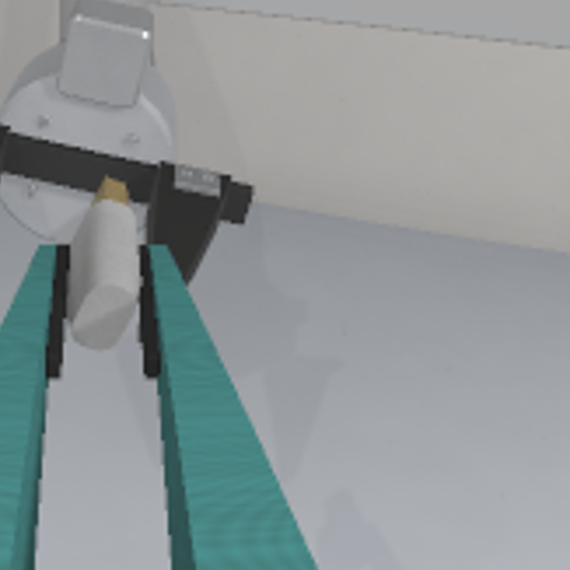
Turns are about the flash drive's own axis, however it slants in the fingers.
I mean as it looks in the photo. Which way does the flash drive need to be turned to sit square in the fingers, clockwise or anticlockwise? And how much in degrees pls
anticlockwise, 24.6°
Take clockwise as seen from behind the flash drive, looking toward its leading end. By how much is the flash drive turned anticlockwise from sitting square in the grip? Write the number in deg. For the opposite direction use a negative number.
-24.6
